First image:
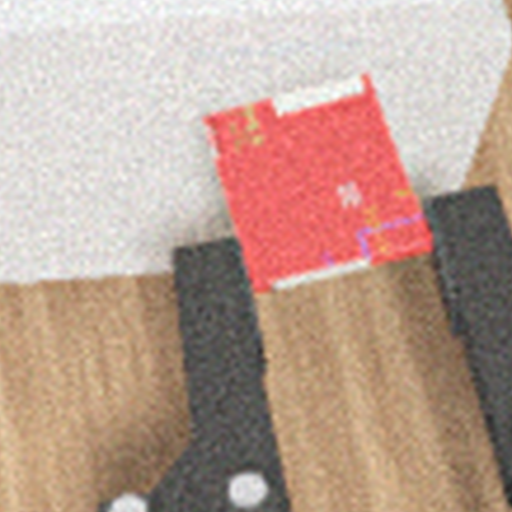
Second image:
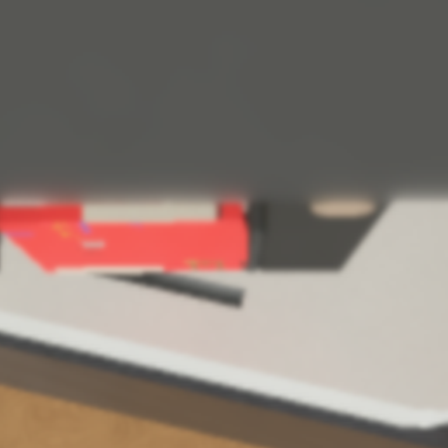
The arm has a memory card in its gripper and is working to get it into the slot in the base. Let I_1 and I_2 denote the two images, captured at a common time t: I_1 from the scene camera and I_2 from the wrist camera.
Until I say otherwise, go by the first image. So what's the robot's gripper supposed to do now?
Swing the memory card's rear end 4° to the left and 3° away from the viewer, pivoting on its leading end. Roll it 13° clockwise, as seen from its rear end. Shift the memory card 0.9 mm to the right. Then slide it straight in.
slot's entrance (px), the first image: (280, 50)
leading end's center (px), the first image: (285, 98)
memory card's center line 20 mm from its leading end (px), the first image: (320, 202)
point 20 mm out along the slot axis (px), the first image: (306, 158)
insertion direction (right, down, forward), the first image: [-0.09, -0.85, 0.52]
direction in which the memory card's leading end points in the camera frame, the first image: [-0.13, -0.80, 0.58]
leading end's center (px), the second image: (150, 262)
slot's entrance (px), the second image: (145, 276)
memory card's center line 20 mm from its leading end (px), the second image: (131, 234)
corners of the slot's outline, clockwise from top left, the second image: (49, 243), (246, 289), (241, 309), (44, 263)
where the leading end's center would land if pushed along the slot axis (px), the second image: (152, 278)
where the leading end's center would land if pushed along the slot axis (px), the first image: (273, 50)
